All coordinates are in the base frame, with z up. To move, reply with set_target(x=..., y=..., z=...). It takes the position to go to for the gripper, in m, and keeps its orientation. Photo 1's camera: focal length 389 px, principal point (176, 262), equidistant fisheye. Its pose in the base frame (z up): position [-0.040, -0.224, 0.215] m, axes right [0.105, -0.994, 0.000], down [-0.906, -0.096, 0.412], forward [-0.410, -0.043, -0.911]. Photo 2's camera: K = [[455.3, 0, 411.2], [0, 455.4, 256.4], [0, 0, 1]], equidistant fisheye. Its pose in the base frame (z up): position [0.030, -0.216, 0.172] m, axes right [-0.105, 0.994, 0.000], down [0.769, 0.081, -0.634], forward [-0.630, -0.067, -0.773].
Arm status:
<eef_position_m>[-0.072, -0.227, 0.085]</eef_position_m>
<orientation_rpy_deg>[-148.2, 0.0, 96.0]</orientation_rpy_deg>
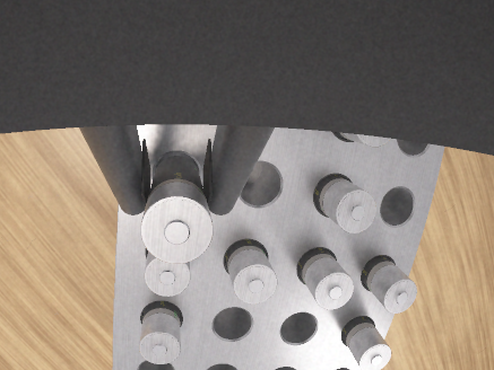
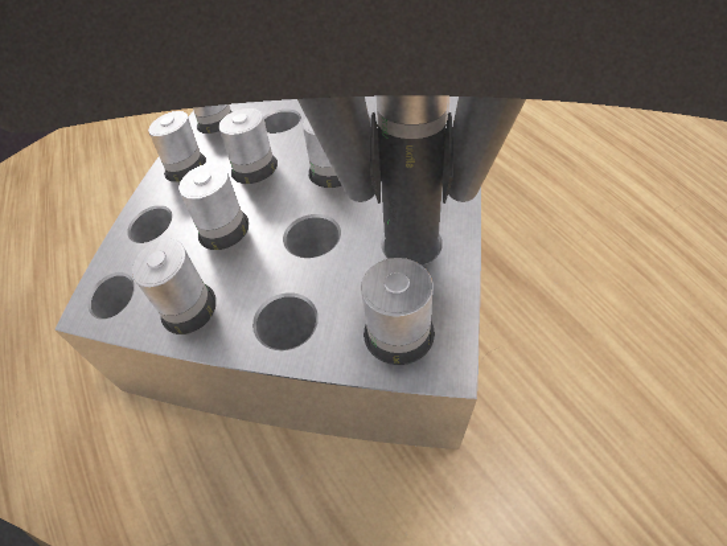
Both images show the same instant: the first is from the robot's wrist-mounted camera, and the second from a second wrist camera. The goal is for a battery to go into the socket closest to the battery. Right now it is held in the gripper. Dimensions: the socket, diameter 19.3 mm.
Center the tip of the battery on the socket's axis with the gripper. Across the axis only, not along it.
set_target(x=-0.072, y=-0.227, z=0.085)
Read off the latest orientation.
[-148.2, 0.0, 96.0]
